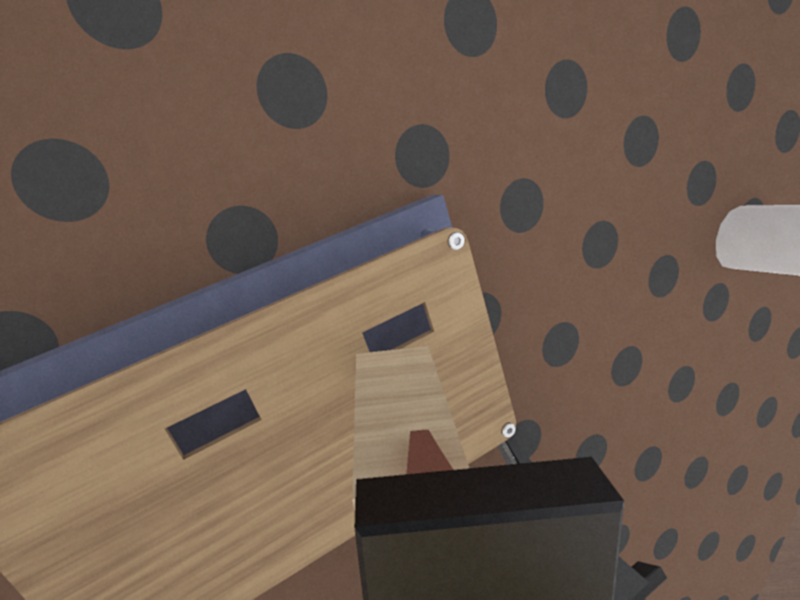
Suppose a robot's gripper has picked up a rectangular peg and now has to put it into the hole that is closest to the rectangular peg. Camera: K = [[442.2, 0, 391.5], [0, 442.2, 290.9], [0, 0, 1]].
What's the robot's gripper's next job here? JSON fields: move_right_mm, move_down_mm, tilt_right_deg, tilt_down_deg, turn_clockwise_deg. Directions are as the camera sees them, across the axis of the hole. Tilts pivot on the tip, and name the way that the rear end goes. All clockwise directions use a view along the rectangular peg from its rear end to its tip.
{"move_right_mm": 6.5, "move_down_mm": -8.1, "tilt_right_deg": 19, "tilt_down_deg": -5, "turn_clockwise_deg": -13}

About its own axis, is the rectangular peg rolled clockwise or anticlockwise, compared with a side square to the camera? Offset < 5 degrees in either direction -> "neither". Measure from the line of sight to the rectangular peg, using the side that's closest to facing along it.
neither

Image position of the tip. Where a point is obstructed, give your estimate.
(393, 363)

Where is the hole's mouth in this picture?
(399, 331)

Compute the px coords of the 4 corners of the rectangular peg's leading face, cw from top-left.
(360, 355), (424, 348), (426, 371), (362, 378)

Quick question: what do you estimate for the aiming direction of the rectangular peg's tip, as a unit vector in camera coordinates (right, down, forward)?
[-0.07, -0.30, 0.95]

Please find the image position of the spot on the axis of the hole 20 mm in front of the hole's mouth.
(423, 349)

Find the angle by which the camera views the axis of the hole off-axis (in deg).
30 degrees

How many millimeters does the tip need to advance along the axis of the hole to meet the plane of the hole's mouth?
9.4 mm

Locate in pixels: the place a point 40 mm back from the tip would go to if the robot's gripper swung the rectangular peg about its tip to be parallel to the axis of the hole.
(449, 414)

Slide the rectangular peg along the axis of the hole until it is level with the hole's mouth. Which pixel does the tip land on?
(383, 354)
